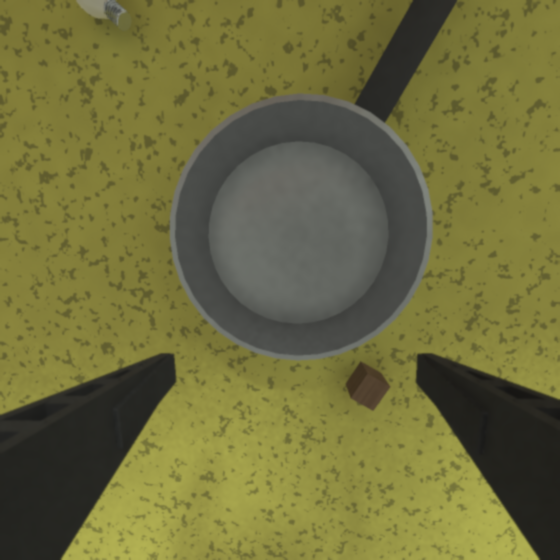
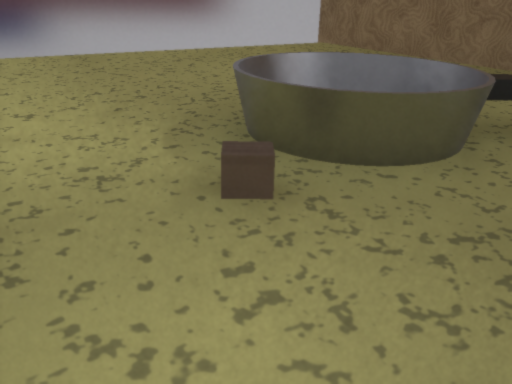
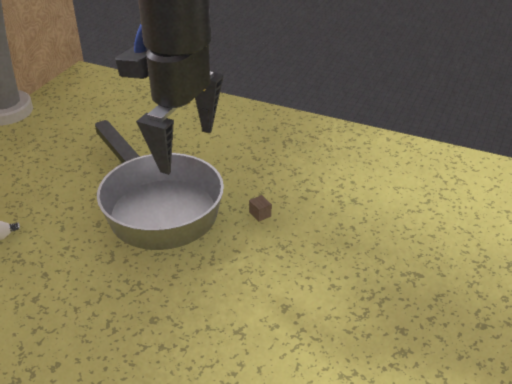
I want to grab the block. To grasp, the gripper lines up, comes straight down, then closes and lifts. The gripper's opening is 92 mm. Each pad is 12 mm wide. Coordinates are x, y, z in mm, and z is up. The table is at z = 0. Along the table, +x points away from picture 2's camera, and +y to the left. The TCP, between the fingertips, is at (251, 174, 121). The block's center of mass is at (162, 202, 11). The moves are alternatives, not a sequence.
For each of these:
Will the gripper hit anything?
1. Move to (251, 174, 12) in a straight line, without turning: Yes.
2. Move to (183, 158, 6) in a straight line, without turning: Yes.
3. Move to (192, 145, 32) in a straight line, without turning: No.
